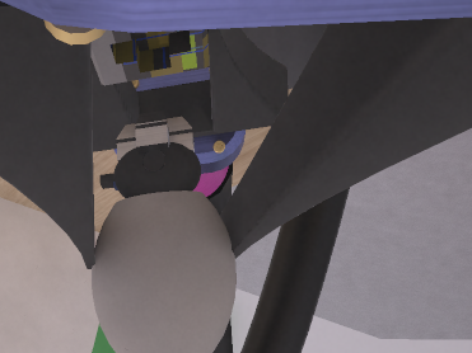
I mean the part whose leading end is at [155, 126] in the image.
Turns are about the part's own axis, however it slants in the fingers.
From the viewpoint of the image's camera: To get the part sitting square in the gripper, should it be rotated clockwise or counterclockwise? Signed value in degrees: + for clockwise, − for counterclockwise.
12

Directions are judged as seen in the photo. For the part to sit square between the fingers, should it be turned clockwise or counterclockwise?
clockwise

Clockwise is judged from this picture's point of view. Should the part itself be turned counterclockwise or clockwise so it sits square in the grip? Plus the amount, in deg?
clockwise, 12 degrees
